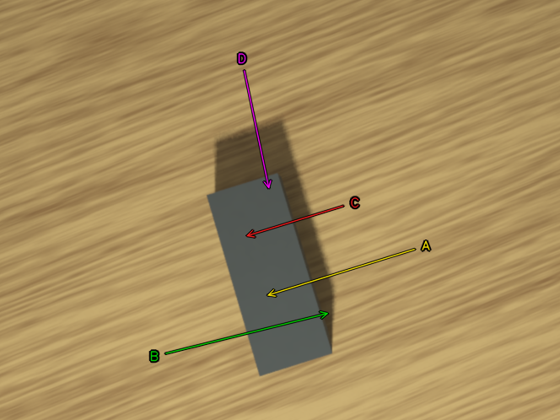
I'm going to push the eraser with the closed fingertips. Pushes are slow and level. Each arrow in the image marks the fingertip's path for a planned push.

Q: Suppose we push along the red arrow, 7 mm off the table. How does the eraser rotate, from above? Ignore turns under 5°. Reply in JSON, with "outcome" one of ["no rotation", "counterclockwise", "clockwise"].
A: {"outcome": "counterclockwise"}

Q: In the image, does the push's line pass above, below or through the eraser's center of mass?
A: Above it

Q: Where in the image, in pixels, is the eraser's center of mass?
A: (270, 271)

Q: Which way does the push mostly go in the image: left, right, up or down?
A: left
